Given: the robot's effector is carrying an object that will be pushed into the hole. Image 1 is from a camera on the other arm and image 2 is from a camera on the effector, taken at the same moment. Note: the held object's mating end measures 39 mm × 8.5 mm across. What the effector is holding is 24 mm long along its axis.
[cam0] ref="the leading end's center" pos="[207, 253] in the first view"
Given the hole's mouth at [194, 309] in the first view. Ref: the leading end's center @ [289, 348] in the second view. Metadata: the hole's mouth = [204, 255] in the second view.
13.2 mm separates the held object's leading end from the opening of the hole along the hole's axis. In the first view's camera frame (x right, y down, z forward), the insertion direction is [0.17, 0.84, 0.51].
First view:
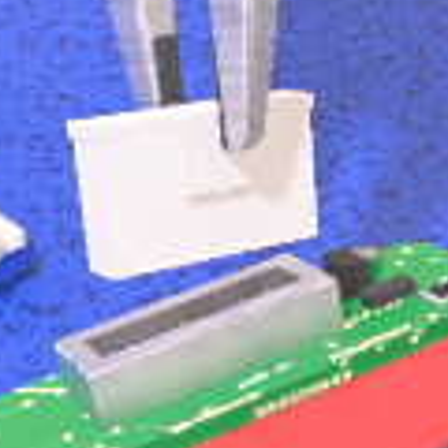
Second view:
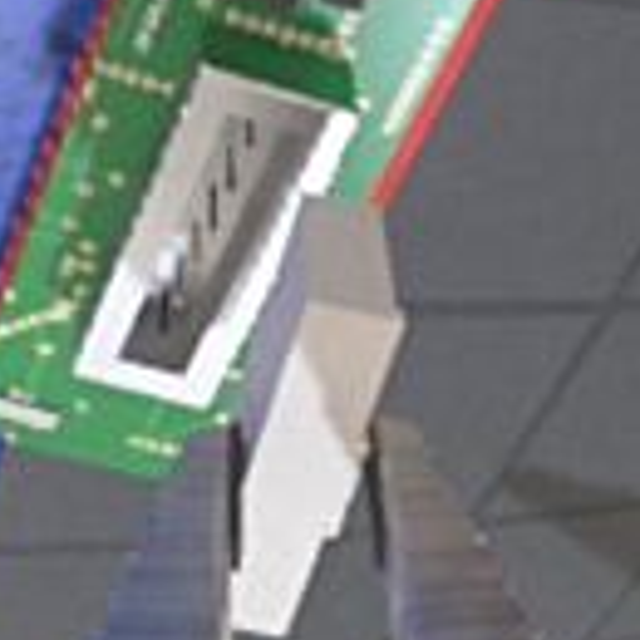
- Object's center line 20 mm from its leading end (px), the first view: [195, 132]
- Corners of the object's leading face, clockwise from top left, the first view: [90, 272], [290, 229], [317, 236], [113, 281]
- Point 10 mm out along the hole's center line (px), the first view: [182, 258]
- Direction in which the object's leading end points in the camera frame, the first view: [0.07, 0.93, 0.37]
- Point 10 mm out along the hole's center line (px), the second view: [204, 314]
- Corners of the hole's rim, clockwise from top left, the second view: [227, 112], [306, 136], [185, 378], [114, 360]
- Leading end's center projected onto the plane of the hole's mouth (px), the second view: [284, 270]
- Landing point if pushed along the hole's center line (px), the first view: [223, 323]
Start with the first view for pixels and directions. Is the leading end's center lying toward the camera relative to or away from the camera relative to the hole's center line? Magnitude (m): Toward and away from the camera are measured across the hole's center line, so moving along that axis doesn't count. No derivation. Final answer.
Toward, 0.009 m
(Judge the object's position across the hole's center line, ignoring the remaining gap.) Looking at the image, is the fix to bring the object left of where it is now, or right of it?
The fix is to bring it left.
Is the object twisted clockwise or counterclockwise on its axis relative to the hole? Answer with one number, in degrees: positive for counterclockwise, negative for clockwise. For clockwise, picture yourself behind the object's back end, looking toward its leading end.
6
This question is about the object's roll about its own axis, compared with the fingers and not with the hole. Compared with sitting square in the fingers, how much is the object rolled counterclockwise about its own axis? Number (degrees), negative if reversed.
-17
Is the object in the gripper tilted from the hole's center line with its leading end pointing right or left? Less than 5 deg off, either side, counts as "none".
Left
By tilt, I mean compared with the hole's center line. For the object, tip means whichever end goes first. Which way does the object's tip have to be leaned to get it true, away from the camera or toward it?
Away
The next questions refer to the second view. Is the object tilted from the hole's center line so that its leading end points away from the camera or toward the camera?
Away
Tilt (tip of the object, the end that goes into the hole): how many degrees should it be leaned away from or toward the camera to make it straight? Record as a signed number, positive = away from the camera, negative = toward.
-11°
